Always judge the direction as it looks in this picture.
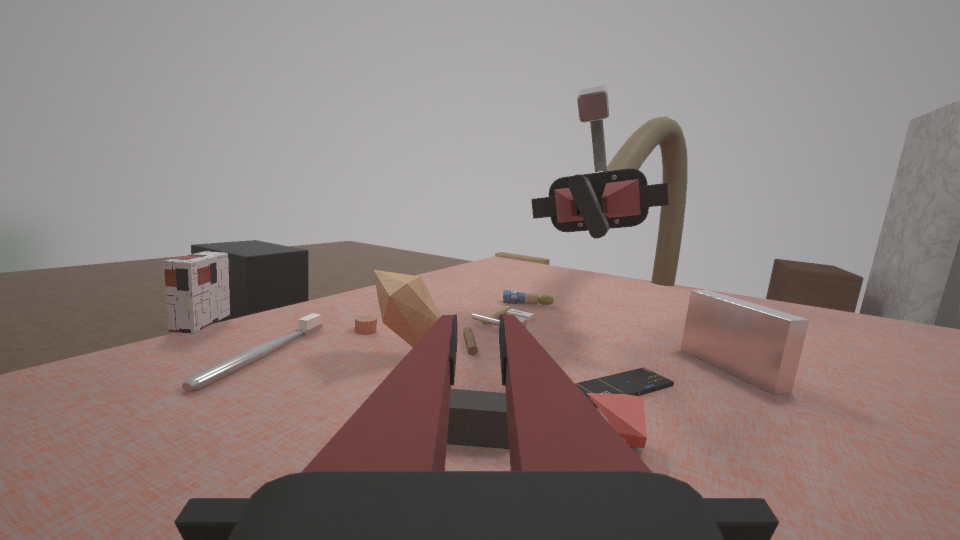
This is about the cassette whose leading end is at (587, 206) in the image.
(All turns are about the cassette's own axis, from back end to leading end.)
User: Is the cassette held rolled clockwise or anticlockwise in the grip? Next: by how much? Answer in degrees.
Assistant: anticlockwise, 20°

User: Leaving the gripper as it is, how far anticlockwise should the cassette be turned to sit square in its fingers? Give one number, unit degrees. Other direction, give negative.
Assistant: -20
